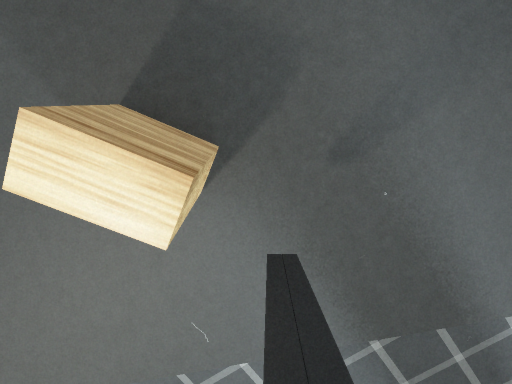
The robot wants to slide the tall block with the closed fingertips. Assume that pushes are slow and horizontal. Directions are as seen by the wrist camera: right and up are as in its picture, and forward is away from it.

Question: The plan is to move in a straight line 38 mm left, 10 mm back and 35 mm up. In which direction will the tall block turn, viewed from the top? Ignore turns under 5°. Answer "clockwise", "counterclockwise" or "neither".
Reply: counterclockwise

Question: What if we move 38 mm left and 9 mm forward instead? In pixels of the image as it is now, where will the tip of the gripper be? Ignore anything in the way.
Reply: (190, 255)

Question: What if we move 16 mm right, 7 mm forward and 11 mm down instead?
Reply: (318, 282)

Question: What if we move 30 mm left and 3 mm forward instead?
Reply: (208, 258)

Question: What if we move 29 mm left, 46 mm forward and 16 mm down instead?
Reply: (221, 272)
